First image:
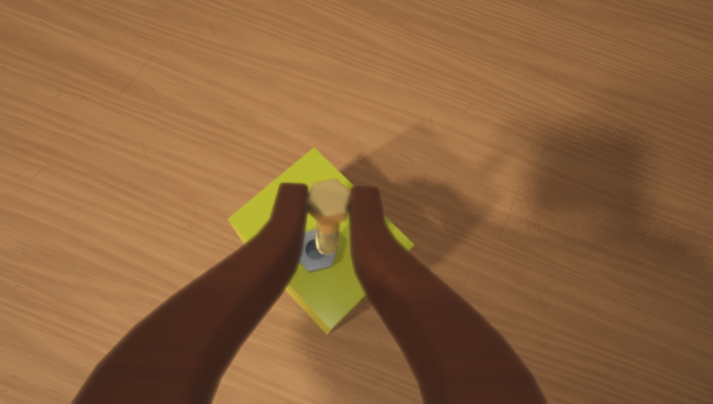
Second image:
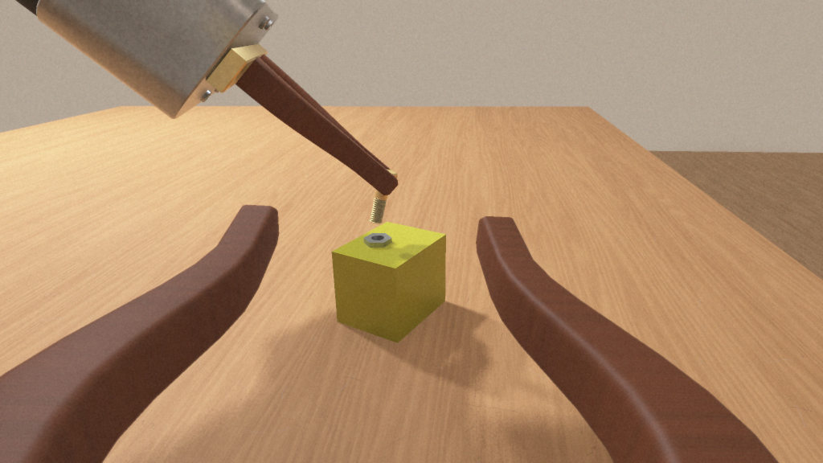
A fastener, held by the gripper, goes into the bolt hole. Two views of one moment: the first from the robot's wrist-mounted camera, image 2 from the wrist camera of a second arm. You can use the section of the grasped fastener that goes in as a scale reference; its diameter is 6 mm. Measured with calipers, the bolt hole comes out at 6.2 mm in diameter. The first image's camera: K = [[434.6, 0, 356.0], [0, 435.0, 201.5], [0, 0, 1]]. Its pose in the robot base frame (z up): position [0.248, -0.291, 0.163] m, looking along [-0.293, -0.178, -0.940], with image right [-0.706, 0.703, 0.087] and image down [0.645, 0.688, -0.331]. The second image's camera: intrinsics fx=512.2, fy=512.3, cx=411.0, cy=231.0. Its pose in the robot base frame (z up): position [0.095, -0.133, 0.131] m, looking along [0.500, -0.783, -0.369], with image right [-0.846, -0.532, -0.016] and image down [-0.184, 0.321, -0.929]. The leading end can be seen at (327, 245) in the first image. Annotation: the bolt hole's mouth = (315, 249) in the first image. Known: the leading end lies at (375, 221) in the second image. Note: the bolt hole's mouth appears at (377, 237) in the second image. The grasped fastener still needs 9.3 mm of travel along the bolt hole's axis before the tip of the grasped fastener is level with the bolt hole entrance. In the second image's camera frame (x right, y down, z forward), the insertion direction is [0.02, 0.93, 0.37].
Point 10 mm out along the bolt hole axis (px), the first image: (315, 240)
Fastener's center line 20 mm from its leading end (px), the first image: (328, 205)
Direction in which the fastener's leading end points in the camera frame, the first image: [-0.08, 0.54, 0.84]
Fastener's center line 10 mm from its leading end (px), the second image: (380, 201)
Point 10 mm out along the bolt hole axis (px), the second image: (376, 217)
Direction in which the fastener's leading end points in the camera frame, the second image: [-0.21, 0.93, 0.31]
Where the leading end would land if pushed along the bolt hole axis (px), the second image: (376, 240)
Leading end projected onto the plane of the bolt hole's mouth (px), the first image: (326, 252)

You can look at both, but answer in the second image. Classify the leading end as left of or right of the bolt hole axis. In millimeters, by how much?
Left, 0.6 mm

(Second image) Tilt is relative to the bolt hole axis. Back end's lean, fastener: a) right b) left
a

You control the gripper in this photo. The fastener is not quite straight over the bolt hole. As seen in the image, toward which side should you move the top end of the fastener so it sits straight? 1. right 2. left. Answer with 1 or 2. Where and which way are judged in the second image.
2

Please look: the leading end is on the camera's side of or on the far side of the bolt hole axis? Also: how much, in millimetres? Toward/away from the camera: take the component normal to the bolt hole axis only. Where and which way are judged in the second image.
Camera's side, 3.2 mm

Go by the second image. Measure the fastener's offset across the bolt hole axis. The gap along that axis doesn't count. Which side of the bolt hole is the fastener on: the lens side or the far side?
the lens side

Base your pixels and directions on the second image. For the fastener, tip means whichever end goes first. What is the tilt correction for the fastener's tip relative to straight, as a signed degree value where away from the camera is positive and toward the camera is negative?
+2°

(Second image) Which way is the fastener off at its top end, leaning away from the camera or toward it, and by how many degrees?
Away from the camera, 2°

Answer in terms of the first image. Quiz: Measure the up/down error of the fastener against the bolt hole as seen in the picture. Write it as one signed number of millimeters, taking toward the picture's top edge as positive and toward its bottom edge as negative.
-1.0 mm

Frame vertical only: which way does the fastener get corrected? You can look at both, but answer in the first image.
Toward the top

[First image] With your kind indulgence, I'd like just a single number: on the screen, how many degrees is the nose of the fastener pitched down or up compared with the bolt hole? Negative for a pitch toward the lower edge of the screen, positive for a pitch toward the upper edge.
-14°

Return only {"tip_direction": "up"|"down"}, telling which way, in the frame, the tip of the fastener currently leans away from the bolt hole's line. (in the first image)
{"tip_direction": "down"}
